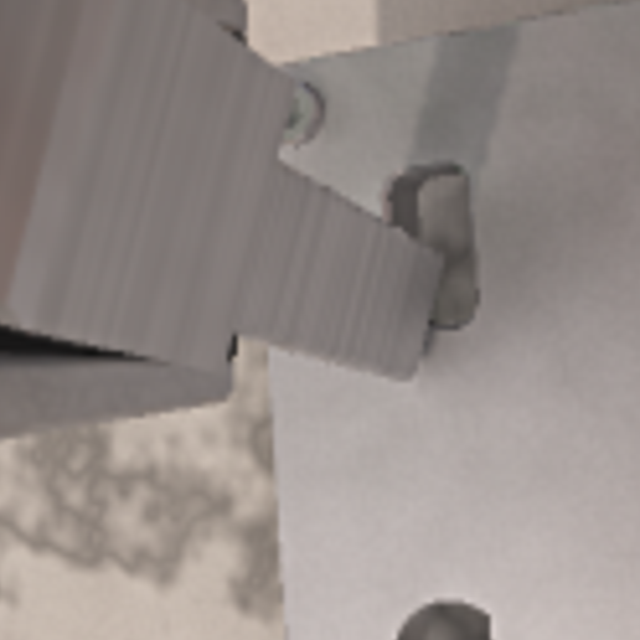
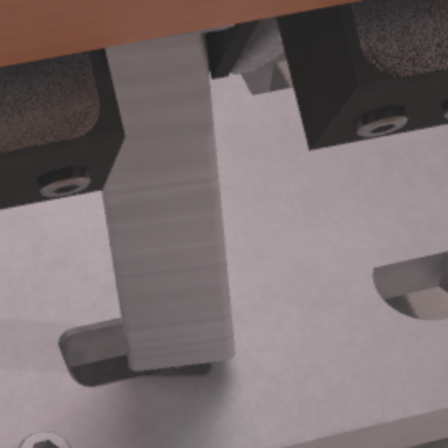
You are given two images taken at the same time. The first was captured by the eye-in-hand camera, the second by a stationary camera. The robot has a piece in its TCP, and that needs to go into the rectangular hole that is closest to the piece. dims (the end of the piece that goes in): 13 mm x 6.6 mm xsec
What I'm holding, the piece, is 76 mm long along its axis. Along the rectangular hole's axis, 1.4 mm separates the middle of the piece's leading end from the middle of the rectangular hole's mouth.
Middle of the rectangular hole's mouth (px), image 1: [428, 247]
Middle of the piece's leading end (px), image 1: [398, 311]
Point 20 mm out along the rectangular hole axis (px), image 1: [326, 243]
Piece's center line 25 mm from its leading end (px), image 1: [301, 271]
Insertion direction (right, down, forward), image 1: [0.59, -0.01, 0.81]
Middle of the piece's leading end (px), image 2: [180, 348]
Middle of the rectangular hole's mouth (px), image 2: [126, 347]
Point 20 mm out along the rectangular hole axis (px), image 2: [139, 240]
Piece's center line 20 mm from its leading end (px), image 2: [165, 228]
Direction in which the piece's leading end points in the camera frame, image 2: [0.15, 0.67, 0.73]
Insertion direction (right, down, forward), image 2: [-0.02, 0.60, 0.80]
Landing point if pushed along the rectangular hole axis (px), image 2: [179, 355]
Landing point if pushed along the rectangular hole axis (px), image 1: [405, 311]
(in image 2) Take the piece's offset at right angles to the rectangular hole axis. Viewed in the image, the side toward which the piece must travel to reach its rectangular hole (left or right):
Left
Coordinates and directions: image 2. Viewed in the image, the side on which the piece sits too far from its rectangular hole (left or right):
Right
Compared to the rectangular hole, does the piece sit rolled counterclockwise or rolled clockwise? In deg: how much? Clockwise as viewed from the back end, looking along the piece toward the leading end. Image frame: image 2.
15.3° clockwise
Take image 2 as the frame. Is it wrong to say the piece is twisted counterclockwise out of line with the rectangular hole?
Yes
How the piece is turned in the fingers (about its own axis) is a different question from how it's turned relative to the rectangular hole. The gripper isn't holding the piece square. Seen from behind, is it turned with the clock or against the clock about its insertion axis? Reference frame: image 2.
It's turned with the clock.
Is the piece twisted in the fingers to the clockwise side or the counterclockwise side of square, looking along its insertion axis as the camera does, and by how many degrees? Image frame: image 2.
the clockwise side, 11.1 degrees
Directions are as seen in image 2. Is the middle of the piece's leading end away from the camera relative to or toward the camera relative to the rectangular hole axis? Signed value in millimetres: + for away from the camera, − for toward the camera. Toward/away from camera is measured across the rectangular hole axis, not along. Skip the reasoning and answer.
0.0
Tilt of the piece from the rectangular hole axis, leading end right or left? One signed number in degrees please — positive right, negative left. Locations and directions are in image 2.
11.0
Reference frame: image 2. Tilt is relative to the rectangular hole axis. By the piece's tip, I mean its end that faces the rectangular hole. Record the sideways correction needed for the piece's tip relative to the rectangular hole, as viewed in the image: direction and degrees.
Left, 11.0°
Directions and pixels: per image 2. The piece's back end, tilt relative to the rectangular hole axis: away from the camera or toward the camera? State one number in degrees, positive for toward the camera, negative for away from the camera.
-4.2
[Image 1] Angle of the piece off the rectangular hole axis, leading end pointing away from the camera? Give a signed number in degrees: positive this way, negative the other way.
8.0
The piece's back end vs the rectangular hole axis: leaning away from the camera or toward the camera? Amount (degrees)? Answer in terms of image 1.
8.0° toward
